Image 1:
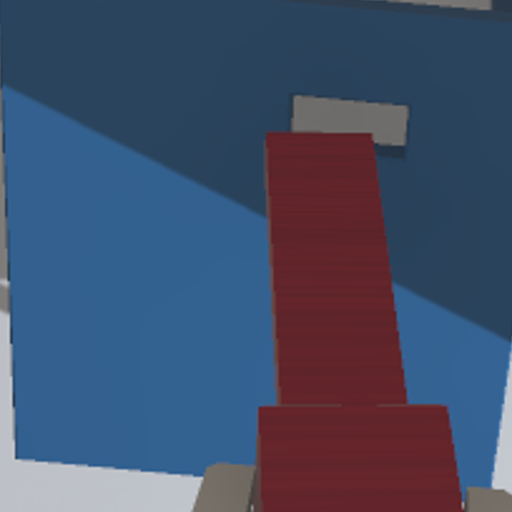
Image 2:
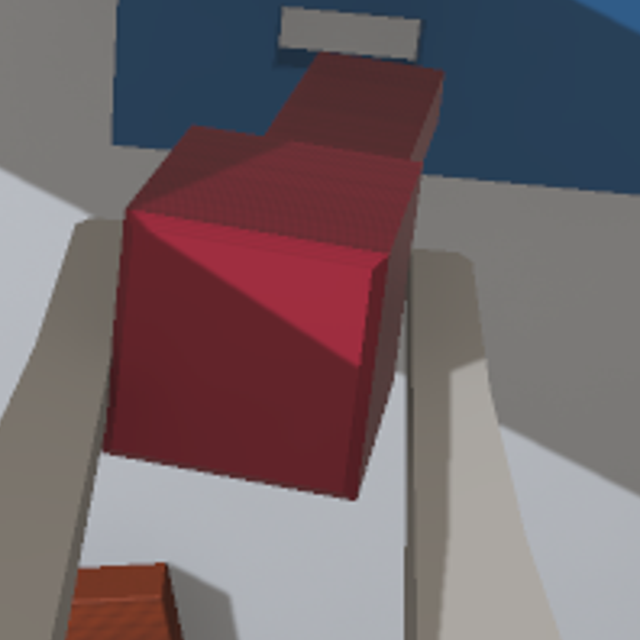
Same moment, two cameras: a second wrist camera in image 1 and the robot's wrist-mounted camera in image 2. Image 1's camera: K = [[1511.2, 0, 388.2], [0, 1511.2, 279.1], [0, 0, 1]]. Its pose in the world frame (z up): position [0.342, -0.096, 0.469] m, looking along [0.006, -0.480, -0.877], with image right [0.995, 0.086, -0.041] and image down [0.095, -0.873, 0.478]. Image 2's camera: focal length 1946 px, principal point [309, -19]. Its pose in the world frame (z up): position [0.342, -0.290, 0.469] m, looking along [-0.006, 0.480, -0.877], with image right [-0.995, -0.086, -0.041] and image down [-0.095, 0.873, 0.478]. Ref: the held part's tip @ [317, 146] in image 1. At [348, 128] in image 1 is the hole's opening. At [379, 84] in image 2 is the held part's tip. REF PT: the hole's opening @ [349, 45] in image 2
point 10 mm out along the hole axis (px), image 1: [343, 158]
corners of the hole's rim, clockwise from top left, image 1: [291, 96], [408, 107], [403, 159], [288, 148]
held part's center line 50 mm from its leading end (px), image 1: [344, 438]
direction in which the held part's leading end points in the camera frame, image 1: [-0.09, -0.70, 0.71]
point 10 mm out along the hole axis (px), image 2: [347, 91]
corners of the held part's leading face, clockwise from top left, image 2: [325, 55], [439, 73], [434, 113], [320, 95]
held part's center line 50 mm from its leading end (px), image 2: [301, 238]
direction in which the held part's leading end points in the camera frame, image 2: [0.17, -0.21, 0.96]
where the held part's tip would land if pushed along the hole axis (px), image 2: [380, 49]
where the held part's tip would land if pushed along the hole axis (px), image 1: [322, 124]
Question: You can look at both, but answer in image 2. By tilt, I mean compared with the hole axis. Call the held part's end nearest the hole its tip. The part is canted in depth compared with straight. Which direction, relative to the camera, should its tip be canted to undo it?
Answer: Toward the camera
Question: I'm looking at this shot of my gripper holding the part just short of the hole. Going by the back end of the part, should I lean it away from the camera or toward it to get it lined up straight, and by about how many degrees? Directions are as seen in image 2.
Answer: Away from the camera, 16°
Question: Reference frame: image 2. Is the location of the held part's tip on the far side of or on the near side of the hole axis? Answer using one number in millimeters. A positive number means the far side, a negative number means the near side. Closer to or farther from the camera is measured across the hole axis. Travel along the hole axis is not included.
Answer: 0
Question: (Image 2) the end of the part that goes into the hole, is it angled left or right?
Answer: right
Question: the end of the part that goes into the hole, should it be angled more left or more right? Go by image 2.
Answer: left
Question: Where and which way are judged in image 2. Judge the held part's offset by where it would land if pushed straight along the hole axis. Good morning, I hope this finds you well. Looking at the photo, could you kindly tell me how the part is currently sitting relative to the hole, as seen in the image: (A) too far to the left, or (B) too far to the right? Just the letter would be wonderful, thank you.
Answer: B
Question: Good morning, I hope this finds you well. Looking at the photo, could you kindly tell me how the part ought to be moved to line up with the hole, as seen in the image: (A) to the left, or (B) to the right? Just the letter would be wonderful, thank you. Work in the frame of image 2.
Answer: A
